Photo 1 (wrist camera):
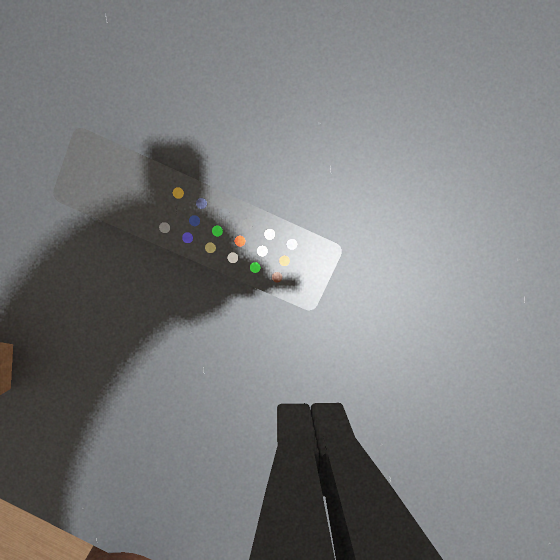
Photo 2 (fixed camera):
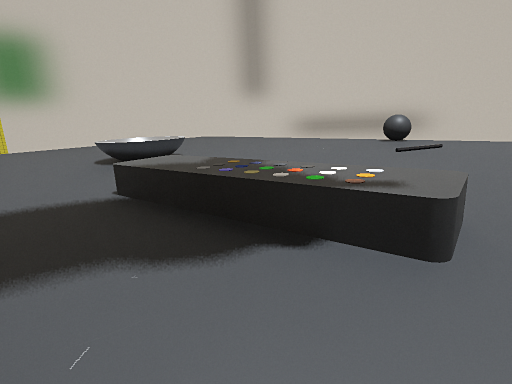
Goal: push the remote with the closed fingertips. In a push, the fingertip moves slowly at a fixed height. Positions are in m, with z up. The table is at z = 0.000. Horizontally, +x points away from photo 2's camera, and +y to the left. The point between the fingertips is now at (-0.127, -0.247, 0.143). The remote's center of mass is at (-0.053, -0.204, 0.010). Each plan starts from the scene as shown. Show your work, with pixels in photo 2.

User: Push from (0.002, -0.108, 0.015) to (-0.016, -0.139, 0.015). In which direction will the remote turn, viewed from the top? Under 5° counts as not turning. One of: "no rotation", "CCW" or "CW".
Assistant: Center of mass: (248, 185)
Path: (111, 167) to (148, 170)
The line of the push goes through the center of mass.
That leaves almost no lever to turn it.
Answer: no rotation

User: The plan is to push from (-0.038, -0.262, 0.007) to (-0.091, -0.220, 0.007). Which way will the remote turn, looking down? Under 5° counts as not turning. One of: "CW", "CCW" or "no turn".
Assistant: Center of mass: (248, 185)
Path: (351, 180) to (288, 210)
Looking along the push, its line passes 0.037 m left of the center of mass.
Pushing on the left turns it clockwise.
Answer: CW

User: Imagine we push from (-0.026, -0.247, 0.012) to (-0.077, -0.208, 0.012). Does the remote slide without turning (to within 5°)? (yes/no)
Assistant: Center of mass: (248, 185)
Path: (321, 170) to (257, 192)
Looking along the push, its line passes 0.018 m left of the center of mass.
Pushing on the left turns it clockwise.
Answer: no

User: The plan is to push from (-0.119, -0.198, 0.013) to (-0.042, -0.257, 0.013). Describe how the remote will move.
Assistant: Center of mass: (248, 185)
Path: (225, 223) to (345, 172)
Looking along the push, its line passes 0.036 m right of the center of mass.
Pushing on the right turns it counterclockwise.
Answer: It slides, and turns counterclockwise by about 40° (seen from above).
